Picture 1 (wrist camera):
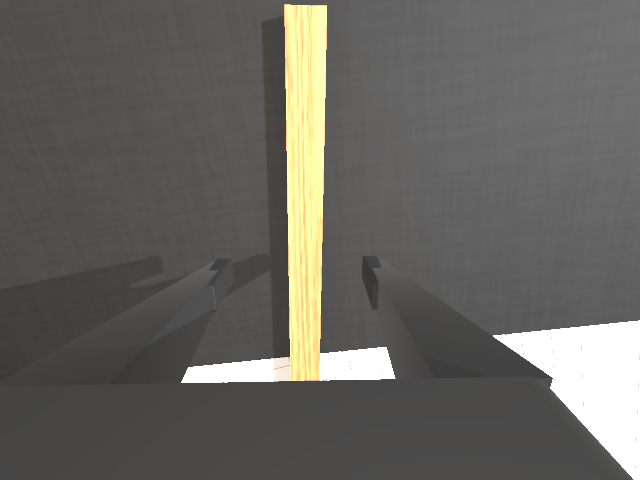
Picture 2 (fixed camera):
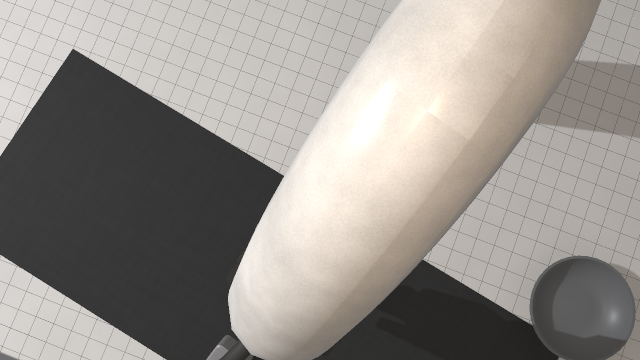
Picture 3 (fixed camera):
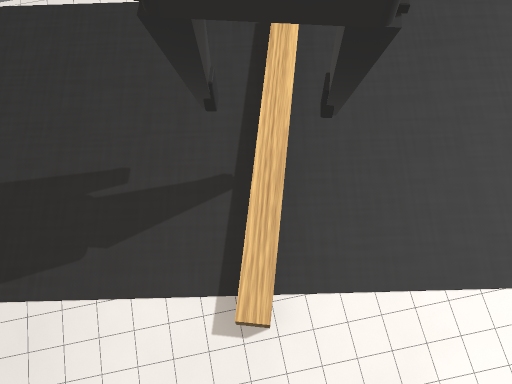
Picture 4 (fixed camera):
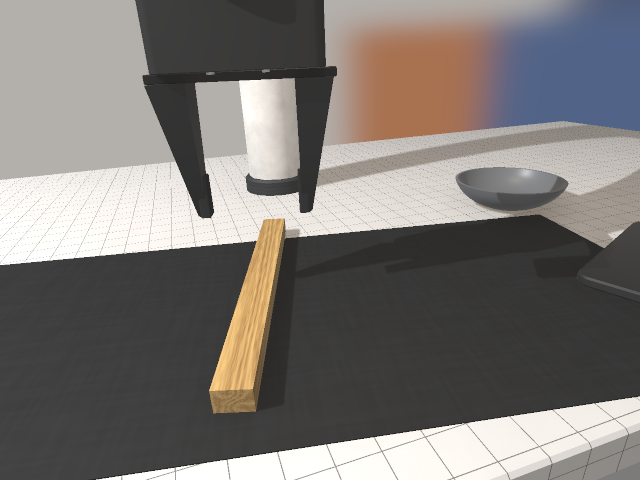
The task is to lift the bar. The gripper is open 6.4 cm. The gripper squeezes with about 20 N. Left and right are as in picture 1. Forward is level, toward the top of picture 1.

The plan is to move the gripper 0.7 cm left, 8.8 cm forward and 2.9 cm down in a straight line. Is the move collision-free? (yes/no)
yes
